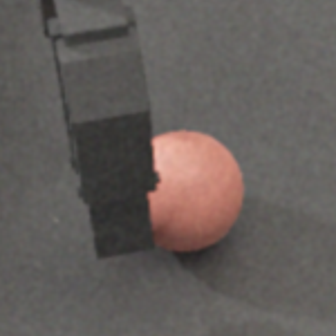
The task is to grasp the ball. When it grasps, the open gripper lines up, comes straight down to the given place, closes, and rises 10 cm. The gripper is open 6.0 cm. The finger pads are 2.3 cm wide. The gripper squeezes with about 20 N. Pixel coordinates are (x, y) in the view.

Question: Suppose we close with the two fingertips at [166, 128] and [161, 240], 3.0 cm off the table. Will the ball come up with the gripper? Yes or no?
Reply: Yes
